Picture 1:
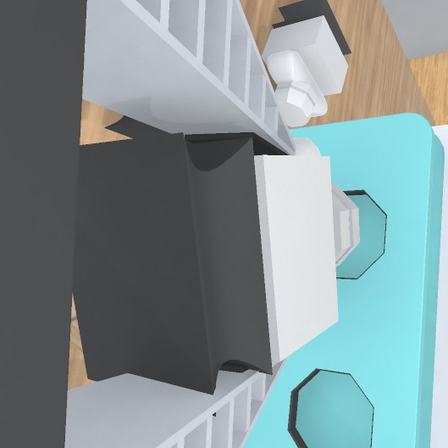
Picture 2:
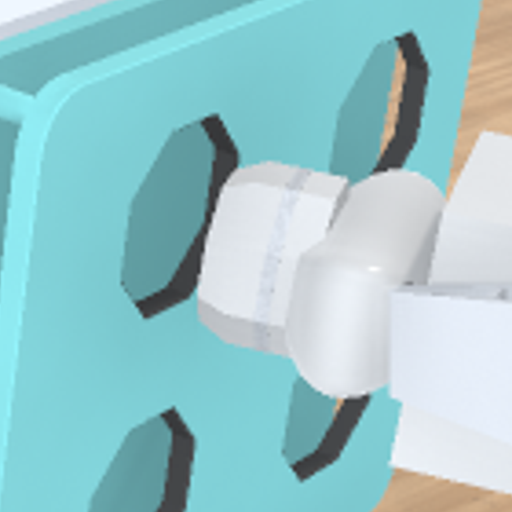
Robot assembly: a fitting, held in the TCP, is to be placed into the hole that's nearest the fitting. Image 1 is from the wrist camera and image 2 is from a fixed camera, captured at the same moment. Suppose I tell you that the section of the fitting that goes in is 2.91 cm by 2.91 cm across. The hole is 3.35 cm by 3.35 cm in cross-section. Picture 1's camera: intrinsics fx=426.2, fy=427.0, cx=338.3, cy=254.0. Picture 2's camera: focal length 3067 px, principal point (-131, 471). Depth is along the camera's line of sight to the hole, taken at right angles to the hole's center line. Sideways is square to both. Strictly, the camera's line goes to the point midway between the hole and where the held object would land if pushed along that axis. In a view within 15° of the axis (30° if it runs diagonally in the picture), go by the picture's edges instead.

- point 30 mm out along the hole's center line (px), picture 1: (303, 216)
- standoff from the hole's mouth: 9.1 mm
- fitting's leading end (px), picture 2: (216, 245)

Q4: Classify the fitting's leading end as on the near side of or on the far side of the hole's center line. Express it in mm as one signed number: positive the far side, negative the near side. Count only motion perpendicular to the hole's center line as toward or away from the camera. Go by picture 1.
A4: +2.4

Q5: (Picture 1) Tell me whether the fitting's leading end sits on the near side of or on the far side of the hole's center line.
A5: far side
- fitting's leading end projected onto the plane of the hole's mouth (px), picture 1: (340, 227)
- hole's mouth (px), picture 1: (343, 234)
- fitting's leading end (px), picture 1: (329, 222)
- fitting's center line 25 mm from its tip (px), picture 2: (361, 277)
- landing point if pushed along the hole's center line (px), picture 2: (171, 229)
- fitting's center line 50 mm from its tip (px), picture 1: (239, 246)
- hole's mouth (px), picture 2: (181, 216)
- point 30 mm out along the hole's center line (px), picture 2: (331, 270)
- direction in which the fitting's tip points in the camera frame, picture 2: [-0.94, -0.23, 0.24]
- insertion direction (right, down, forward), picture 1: [0.45, 0.15, 0.88]

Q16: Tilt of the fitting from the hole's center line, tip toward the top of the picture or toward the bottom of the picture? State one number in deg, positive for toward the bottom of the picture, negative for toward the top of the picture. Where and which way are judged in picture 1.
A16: -19

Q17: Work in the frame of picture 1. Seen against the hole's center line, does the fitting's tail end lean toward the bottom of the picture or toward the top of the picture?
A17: down

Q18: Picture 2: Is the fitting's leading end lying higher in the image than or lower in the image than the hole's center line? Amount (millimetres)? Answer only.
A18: lower, 2.5 mm

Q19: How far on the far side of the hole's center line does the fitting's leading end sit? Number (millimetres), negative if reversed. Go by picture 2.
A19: -1.6

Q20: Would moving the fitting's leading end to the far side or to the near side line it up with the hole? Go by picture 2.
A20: far side
